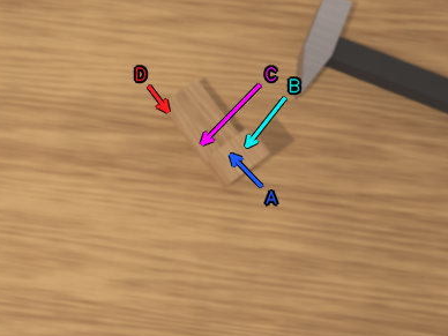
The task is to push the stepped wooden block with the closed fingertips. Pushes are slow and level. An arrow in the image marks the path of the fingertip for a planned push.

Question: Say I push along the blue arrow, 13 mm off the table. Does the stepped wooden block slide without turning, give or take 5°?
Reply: Yes.
